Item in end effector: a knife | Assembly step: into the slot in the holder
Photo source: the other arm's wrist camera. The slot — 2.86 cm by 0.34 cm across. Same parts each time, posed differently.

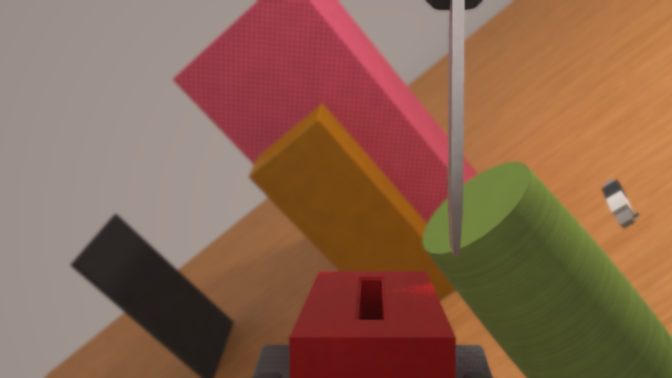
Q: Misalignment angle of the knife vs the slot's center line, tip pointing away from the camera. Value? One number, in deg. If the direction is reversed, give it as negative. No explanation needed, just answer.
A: -4

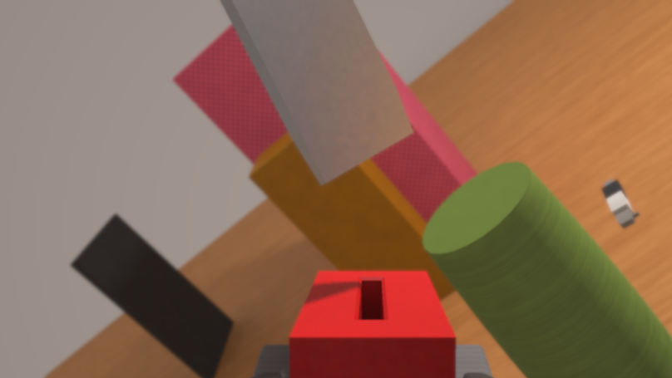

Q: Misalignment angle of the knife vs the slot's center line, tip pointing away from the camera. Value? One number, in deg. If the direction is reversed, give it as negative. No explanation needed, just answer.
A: +2
